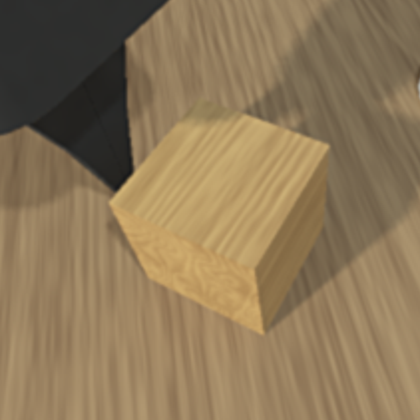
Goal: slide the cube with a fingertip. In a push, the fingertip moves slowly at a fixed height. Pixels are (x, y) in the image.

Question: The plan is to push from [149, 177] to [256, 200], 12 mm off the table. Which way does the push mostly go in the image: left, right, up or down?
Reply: right

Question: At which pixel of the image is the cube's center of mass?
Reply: [231, 216]

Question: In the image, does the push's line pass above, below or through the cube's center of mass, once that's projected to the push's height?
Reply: Above it

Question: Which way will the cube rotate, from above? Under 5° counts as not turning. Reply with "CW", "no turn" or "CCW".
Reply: CW
